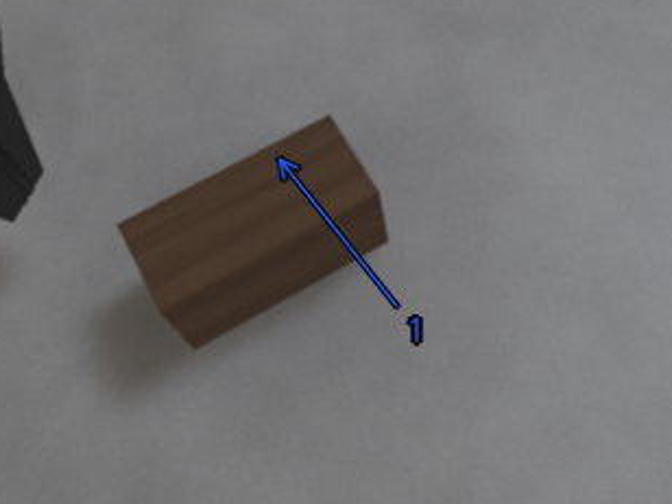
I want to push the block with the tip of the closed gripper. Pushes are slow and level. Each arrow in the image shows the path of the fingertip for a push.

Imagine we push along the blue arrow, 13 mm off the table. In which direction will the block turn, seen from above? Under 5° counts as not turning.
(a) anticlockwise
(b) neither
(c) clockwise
a
